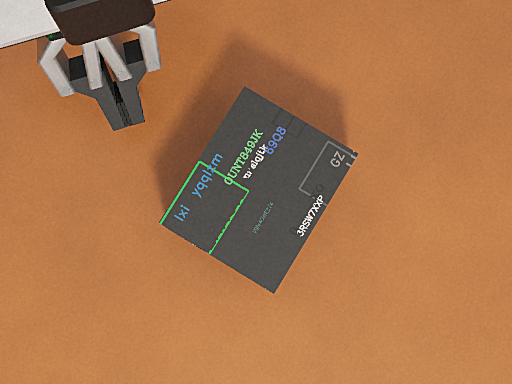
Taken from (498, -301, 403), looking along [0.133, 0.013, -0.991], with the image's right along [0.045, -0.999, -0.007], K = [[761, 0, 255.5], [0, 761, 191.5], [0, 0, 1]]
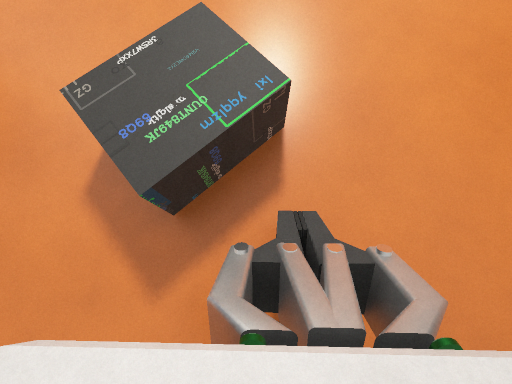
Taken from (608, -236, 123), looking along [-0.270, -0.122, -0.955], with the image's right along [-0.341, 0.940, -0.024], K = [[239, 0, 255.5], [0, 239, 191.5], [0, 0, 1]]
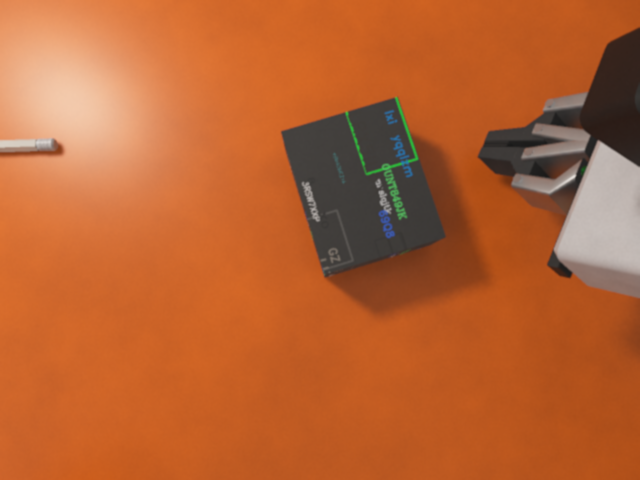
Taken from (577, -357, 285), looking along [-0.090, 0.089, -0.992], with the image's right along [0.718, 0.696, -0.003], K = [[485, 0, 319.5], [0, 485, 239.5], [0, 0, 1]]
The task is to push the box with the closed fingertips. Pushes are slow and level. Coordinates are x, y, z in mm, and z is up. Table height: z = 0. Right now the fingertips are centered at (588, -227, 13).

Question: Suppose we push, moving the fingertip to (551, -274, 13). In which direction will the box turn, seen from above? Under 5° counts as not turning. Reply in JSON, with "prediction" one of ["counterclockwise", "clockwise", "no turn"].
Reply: {"prediction": "counterclockwise"}

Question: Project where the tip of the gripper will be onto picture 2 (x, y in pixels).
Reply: (229, 131)

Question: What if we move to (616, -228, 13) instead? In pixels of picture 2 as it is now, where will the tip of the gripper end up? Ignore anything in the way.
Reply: (272, 289)

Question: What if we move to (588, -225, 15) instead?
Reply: (301, 231)

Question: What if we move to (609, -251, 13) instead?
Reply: (230, 255)

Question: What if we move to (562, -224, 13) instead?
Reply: (316, 180)
